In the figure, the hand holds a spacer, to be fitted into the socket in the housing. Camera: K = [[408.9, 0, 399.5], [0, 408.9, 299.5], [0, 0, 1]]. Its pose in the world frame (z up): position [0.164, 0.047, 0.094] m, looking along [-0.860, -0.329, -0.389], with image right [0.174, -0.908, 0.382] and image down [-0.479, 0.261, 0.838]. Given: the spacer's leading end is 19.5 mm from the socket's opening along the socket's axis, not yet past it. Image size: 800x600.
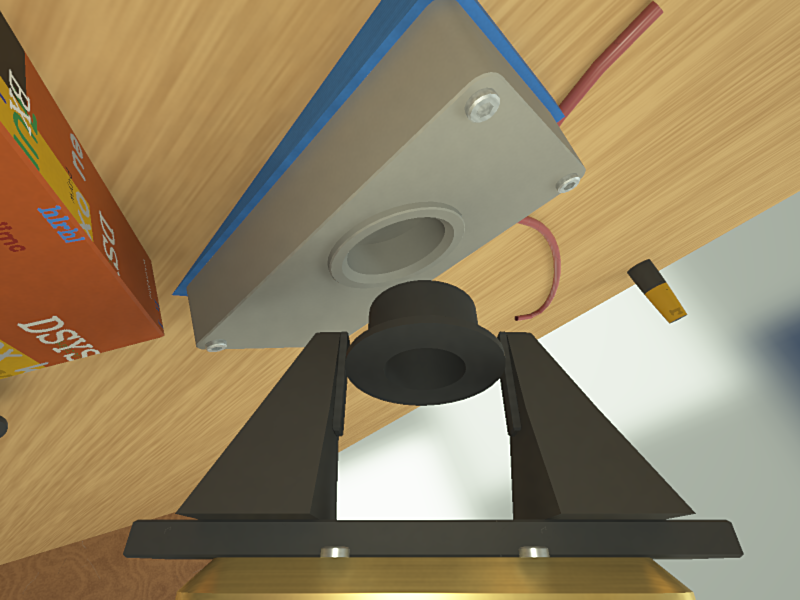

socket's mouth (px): (399, 253)
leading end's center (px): (422, 316)
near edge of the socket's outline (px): (389, 229)
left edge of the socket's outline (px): (351, 272)
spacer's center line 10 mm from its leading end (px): (423, 347)
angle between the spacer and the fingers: 7°
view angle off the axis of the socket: 64°
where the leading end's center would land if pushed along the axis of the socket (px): (398, 254)
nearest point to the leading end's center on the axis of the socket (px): (423, 315)
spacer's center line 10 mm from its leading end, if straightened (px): (435, 350)

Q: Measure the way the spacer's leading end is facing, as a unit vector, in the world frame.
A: [-0.18, -0.41, -0.89]

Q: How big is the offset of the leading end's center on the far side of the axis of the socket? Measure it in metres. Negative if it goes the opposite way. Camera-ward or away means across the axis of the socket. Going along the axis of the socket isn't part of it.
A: 0.000

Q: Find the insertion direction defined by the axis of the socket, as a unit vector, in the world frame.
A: [0.06, -0.05, -1.00]

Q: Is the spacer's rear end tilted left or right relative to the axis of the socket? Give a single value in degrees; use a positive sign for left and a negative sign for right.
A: 15

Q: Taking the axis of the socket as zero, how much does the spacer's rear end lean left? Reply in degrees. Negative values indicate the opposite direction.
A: 15

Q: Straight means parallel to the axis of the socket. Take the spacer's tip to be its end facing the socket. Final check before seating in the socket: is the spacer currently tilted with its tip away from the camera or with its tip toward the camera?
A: It is tilted with its tip 22° away from the camera.

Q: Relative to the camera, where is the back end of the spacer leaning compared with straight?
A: Toward the camera
